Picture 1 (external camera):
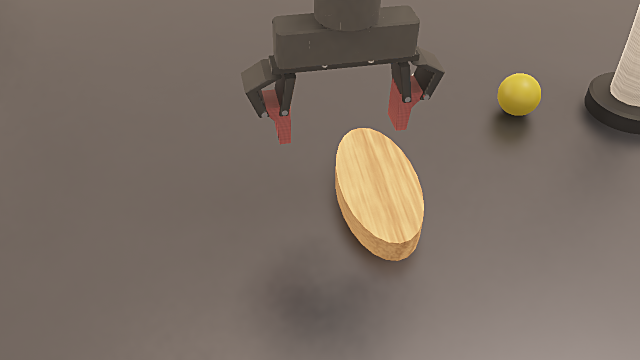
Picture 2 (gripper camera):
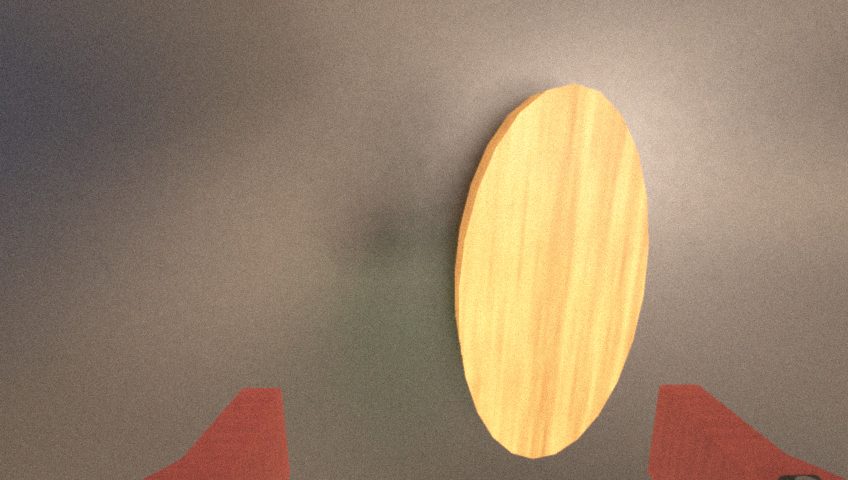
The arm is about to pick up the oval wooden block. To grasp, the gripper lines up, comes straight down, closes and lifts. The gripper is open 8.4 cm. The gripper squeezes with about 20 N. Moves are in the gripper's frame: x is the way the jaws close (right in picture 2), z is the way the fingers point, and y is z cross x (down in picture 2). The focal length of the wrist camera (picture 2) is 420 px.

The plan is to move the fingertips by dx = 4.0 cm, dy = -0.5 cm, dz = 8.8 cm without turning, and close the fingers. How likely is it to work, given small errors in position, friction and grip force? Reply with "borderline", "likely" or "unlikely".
likely

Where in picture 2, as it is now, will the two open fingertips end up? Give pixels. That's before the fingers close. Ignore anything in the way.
(442, 281) and (638, 279)

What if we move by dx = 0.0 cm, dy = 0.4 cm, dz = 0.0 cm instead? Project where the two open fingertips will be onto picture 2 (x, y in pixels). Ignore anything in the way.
(287, 446) and (651, 443)

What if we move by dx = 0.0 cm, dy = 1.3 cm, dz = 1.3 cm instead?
(305, 442) and (621, 440)

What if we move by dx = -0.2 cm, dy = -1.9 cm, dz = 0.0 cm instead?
(269, 360) and (654, 356)

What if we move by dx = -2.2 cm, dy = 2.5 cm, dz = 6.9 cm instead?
(291, 369) and (499, 367)

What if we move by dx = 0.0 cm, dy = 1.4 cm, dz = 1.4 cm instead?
(306, 441) and (619, 438)

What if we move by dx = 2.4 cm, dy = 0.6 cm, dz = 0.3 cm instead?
(392, 445) and (742, 442)

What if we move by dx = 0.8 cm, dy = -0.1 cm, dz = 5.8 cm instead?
(357, 319) and (589, 317)
